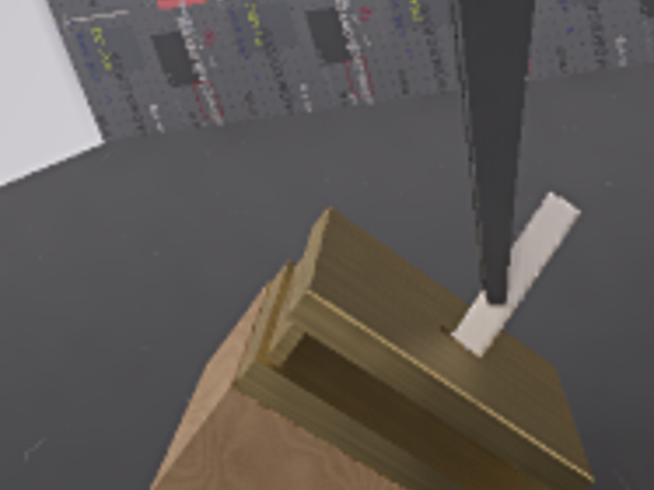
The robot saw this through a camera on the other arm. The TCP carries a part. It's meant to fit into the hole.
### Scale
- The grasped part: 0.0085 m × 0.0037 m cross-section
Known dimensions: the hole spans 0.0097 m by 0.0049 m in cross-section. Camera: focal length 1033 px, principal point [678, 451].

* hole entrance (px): [456, 338]
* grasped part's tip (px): [466, 346]
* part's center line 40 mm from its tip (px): [563, 205]
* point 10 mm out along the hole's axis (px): [481, 306]
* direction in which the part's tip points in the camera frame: [-0.59, 0.79, 0.16]
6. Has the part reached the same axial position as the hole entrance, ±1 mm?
yes
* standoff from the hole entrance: 0.8 mm
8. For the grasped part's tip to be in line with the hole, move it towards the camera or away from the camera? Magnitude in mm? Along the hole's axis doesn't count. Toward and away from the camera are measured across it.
Hard to tell from this view: probably between 0.0 mm and 14.0 mm away. A closer look or another angle would help.
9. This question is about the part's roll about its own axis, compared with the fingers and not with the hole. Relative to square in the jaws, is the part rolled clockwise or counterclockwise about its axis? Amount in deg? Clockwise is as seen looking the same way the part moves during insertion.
Unclear from this view: somewhere between 53° clockwise and 8° clockwise. I'd look again from closer, or from another side.
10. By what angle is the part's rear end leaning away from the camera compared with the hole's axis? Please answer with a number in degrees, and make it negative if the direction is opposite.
+3
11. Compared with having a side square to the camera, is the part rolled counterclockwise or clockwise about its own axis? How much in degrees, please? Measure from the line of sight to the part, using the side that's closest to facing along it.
Unclear from this view: somewhere between 49° clockwise and 4° clockwise. A closer look or another angle would help.
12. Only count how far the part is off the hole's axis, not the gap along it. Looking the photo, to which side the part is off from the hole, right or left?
Right
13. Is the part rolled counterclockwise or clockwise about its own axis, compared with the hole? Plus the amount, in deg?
Hard to tell from this view: somewhere between 63° clockwise and 19° clockwise. I'd look again from closer, or from another side.
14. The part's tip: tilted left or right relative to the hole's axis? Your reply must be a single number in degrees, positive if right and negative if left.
+4
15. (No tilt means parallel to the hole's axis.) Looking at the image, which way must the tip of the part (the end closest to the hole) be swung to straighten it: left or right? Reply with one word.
left
